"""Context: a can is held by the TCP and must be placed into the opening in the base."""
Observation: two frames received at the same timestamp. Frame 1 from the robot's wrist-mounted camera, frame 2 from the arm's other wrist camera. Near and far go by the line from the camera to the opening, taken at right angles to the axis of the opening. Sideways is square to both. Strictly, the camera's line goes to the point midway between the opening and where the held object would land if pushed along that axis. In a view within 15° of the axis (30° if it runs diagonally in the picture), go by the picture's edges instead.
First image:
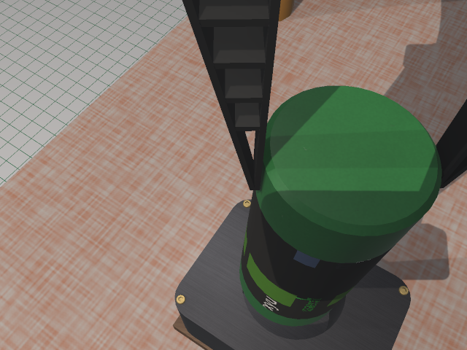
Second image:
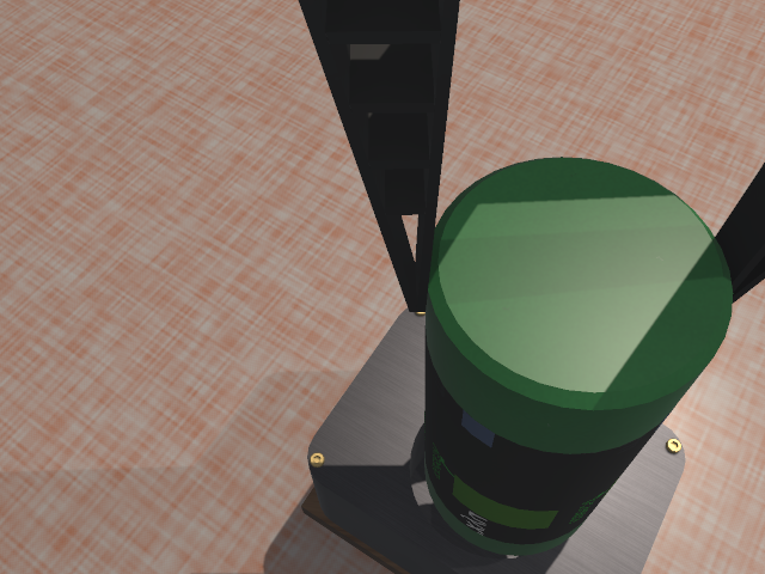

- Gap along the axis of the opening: 9.4 mm
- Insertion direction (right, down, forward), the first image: [0.00, 0.52, 0.85]
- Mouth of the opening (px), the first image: [293, 285]
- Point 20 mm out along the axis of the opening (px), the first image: [298, 272]
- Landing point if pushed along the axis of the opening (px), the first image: [287, 280]
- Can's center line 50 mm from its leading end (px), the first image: [310, 234]
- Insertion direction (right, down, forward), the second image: [0.00, 0.52, 0.85]
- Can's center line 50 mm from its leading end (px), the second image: [531, 402]
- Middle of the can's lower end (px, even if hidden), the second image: [509, 468]
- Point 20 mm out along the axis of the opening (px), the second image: [503, 448]
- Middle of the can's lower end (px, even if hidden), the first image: [289, 274]

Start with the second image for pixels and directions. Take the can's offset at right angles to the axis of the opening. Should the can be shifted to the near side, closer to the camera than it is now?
No

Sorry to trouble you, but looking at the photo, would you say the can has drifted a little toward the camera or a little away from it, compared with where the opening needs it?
toward
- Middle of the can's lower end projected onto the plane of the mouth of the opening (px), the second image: [504, 477]
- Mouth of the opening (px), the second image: [494, 469]
